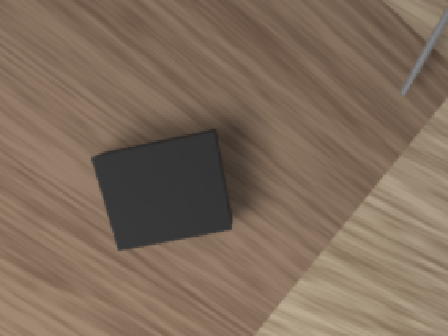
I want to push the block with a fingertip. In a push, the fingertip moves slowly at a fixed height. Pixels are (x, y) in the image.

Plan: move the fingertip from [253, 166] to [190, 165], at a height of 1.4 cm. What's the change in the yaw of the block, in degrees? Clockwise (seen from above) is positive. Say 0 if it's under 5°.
-11
